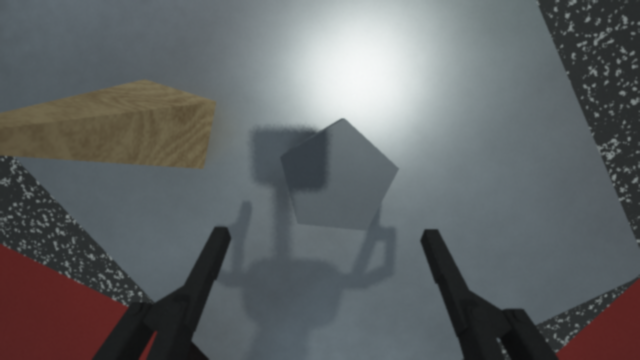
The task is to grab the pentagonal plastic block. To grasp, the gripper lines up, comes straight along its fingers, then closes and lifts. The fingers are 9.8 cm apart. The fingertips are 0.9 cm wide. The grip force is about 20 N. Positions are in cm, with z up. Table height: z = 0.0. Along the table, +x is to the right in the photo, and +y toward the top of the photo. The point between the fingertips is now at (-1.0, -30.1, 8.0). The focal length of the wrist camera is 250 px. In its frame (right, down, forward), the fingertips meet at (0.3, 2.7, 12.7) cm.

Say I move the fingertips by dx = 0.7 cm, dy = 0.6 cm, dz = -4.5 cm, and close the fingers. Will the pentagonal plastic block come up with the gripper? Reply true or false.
false

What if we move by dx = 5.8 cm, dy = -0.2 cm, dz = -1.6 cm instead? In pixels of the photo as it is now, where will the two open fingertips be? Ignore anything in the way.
(340, 223) and (514, 225)

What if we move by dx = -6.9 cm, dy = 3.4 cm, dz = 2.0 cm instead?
(37, 175) and (276, 176)
